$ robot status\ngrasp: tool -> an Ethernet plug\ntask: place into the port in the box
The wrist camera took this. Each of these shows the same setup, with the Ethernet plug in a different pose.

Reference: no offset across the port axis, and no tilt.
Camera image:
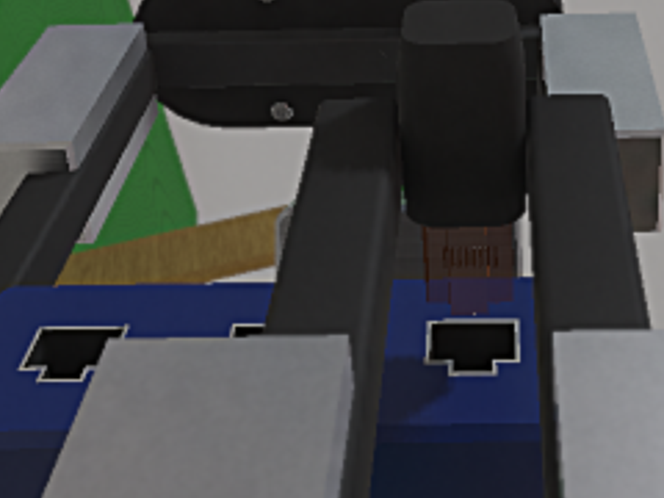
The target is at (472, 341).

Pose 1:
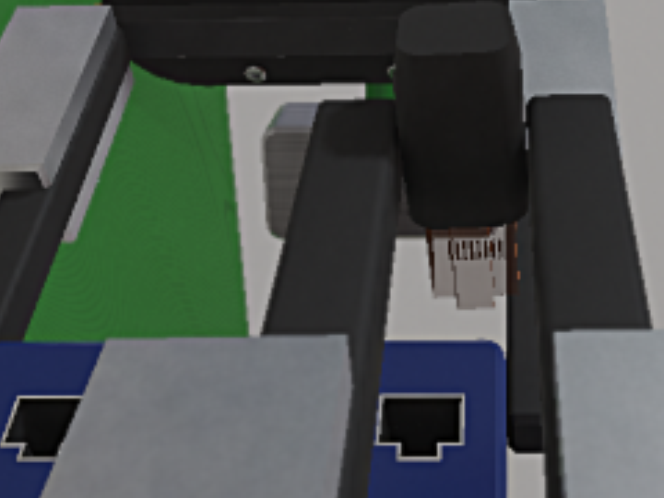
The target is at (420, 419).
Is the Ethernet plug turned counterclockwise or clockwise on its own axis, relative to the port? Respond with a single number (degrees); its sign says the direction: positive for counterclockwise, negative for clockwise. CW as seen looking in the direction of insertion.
+1
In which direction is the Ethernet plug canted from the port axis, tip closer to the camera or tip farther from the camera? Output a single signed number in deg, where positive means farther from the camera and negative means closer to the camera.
-10
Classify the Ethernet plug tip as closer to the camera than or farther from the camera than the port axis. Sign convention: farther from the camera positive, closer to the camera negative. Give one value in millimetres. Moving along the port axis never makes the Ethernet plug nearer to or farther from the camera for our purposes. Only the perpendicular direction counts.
+4.3
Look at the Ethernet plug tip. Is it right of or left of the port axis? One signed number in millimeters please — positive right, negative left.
+9.8
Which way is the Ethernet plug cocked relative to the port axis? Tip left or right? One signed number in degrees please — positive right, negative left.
+1

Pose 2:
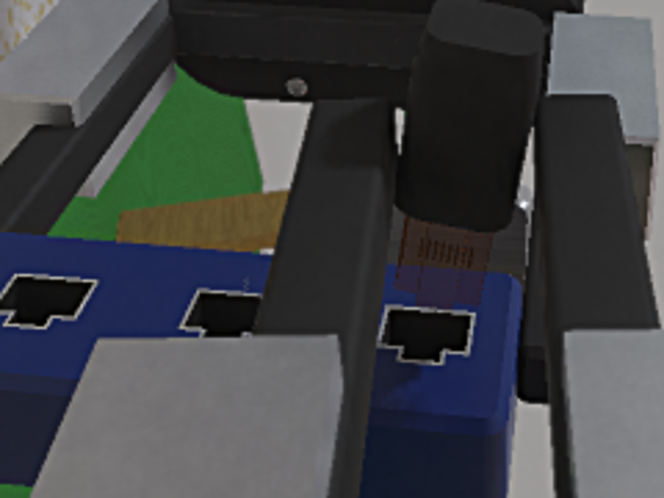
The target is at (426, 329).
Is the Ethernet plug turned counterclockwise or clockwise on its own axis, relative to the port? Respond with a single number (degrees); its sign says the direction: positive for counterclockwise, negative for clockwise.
-1
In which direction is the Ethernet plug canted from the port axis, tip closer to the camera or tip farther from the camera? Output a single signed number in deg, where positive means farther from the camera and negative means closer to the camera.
+2
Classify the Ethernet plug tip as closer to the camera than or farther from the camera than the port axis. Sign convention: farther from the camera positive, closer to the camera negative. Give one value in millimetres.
-0.4
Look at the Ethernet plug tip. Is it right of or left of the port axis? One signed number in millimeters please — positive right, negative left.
+1.9
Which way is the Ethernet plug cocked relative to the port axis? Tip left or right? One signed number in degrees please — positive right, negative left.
-8

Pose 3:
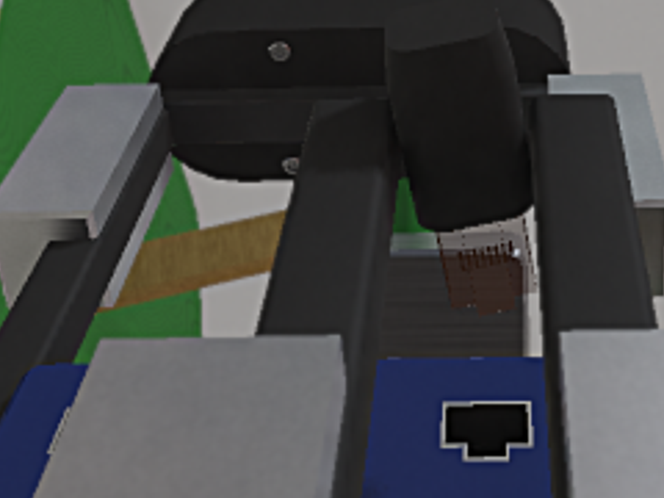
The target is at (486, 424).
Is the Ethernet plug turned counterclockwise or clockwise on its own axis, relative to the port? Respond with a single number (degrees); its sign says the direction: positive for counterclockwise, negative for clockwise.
+7
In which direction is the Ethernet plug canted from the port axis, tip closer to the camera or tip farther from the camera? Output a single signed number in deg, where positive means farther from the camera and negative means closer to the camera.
0
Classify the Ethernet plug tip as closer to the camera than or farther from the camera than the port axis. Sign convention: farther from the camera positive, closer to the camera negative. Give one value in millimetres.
+1.3
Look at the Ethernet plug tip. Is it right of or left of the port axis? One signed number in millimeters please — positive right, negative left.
+1.4
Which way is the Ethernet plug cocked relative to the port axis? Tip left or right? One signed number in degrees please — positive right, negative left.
+7

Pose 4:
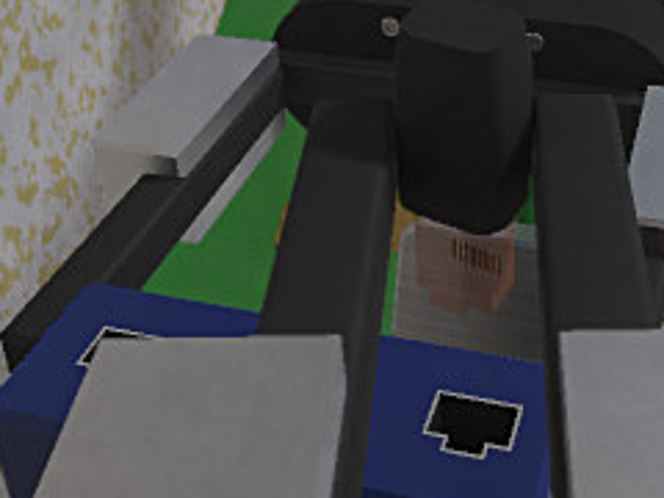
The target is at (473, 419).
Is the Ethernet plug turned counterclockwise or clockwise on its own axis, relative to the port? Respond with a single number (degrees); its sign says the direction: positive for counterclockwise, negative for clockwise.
-12
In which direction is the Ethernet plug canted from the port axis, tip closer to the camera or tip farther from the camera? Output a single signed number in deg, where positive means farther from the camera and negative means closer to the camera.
+1
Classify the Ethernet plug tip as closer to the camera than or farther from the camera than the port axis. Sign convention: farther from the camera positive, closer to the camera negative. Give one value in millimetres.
+2.0
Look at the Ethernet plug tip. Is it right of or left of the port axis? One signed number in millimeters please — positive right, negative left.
-0.2
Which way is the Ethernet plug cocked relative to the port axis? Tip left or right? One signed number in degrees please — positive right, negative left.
-1

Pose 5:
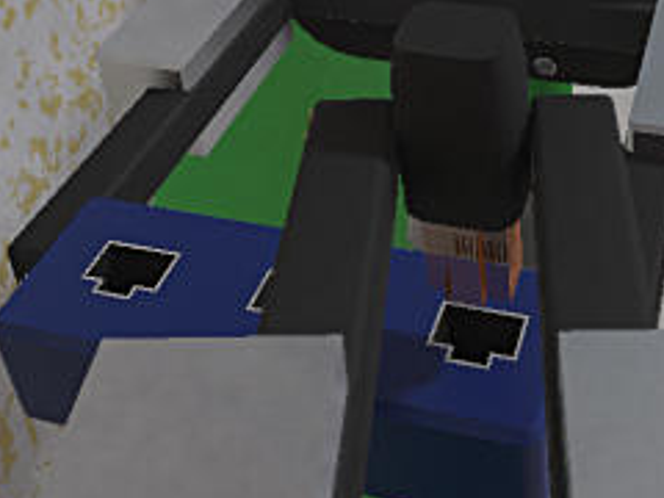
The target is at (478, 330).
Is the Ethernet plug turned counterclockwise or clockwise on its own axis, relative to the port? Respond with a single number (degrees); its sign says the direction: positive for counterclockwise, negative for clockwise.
0
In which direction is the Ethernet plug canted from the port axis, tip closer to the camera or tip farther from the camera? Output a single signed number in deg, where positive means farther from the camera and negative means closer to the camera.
0
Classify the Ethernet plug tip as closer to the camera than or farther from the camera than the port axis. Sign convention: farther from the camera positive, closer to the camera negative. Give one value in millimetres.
0.0
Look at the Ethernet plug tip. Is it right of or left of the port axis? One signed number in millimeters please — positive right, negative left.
+0.2
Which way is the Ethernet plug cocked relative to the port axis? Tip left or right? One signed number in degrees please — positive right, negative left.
0
